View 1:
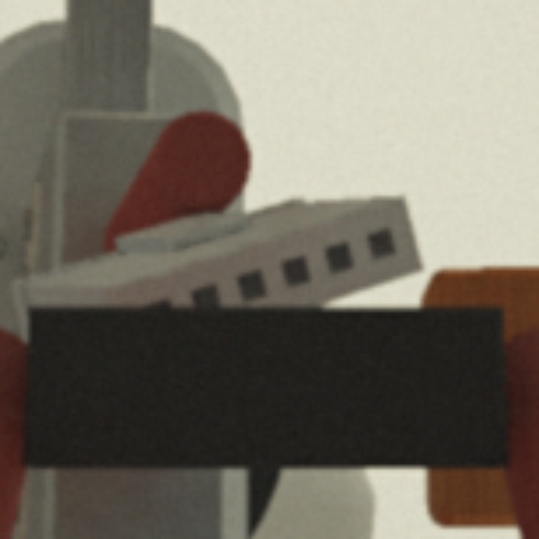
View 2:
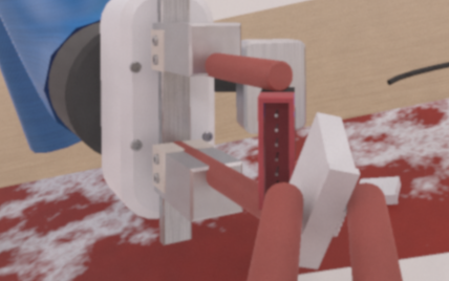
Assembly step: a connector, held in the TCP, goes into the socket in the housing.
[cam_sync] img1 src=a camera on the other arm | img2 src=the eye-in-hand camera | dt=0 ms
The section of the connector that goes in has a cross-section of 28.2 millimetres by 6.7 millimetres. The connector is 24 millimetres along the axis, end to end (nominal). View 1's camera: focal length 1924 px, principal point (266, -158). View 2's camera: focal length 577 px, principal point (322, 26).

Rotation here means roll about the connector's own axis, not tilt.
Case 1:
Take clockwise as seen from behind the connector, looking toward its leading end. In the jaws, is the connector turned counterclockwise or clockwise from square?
Clockwise
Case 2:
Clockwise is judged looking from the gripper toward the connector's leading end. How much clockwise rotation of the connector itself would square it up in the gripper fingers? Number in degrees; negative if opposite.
-19
